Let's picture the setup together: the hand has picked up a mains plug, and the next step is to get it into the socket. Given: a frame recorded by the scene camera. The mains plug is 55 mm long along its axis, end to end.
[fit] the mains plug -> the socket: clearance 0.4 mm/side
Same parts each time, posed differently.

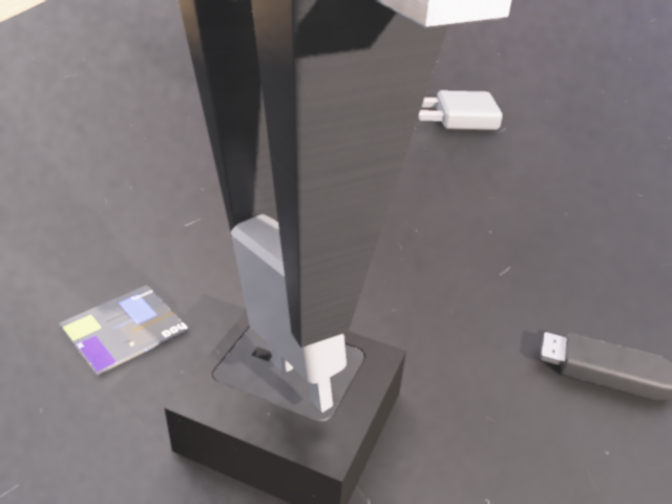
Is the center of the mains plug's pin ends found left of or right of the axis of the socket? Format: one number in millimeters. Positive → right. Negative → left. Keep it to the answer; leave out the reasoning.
4

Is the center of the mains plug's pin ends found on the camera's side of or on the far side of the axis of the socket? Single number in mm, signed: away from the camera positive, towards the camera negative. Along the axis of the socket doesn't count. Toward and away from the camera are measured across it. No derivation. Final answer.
-15

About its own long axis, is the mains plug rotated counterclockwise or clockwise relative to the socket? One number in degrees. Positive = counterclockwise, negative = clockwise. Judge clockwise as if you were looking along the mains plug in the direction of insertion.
-29

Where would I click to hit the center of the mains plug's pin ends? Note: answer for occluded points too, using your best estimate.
(301, 384)

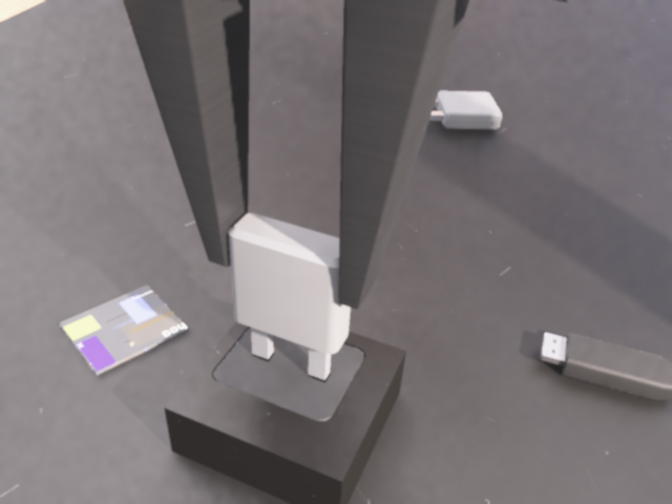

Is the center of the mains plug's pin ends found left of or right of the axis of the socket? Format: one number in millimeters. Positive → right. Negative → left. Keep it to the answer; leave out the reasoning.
0

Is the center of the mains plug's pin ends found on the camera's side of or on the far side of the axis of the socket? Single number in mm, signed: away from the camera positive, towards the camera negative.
0

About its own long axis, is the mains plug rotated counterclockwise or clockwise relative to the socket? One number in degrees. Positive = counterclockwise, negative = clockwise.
0

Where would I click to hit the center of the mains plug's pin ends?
(290, 363)

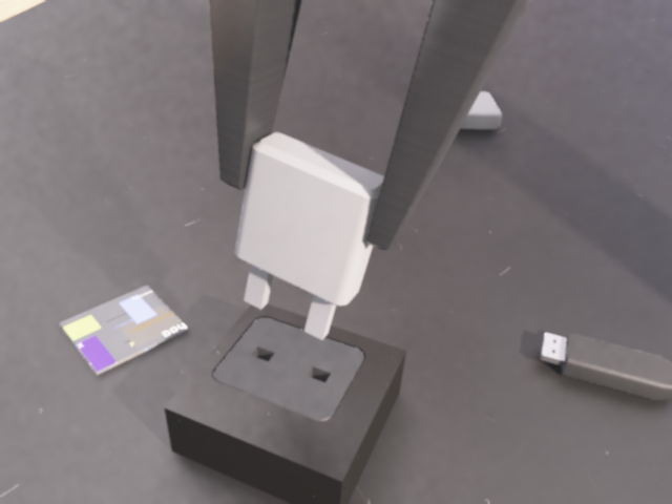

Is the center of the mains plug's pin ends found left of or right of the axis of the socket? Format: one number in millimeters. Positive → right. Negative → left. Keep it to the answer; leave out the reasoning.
-2

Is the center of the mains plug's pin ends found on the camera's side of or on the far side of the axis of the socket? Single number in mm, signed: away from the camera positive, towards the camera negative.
-8

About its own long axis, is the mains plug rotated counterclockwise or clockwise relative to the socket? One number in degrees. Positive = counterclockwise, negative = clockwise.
-2

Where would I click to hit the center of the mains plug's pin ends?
(285, 318)

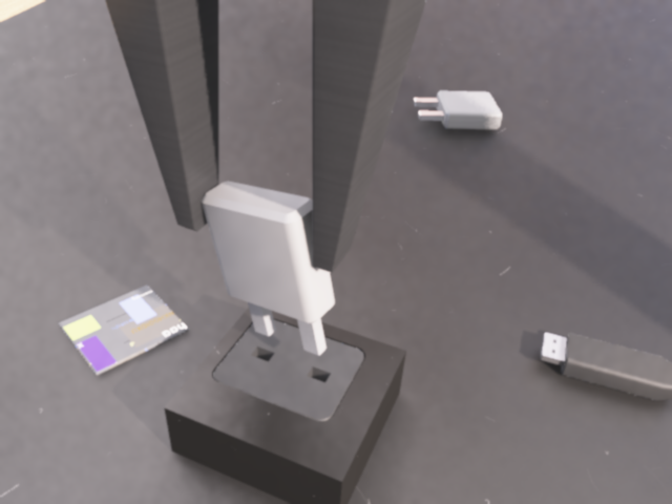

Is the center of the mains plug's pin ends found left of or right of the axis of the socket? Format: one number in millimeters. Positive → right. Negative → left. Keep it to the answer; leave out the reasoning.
0

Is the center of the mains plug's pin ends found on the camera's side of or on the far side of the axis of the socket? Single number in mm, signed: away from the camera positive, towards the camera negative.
0

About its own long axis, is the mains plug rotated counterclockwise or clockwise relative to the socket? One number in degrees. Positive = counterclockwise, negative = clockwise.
-12

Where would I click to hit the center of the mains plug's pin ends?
(289, 340)

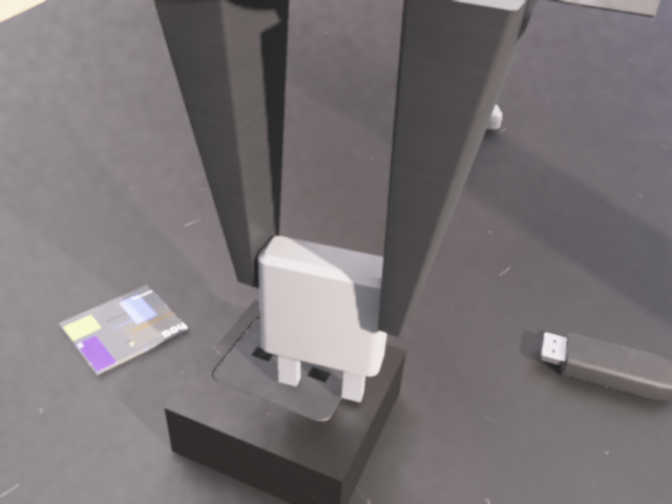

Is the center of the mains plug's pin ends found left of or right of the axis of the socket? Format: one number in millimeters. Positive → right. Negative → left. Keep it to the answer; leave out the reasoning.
11

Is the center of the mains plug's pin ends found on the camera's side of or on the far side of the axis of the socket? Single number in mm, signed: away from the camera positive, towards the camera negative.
-12

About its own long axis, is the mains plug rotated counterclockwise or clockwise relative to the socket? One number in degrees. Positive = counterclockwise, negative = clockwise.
8

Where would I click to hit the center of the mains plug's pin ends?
(320, 388)

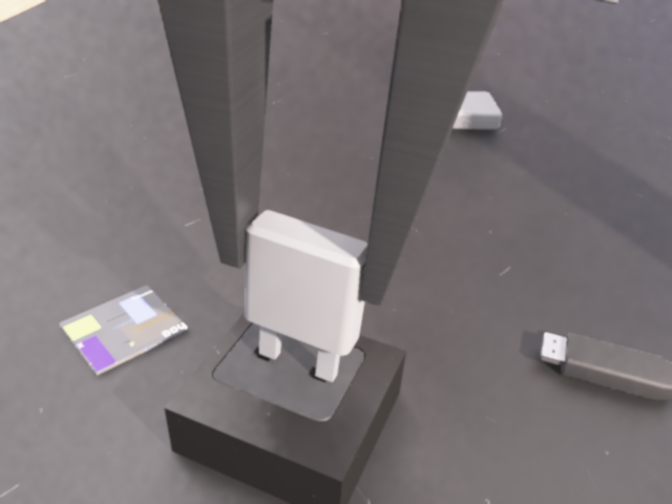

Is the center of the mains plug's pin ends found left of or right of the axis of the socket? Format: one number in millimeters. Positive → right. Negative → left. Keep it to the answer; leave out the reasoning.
2

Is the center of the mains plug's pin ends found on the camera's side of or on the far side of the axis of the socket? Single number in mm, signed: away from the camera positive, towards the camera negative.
-1

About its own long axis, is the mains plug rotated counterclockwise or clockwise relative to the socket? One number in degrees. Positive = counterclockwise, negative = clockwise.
0

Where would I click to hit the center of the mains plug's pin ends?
(297, 364)
